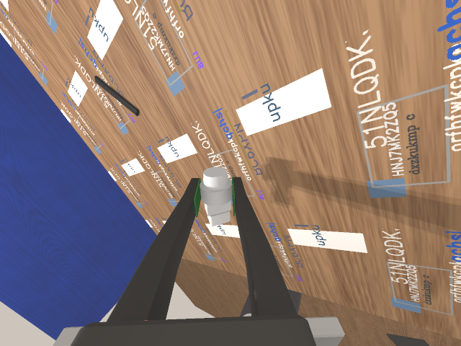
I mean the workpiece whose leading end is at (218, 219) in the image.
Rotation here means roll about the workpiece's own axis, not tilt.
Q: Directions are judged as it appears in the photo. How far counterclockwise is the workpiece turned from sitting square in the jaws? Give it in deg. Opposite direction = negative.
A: 19.4
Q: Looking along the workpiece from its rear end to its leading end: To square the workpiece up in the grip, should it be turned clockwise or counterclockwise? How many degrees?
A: clockwise, 19.4°
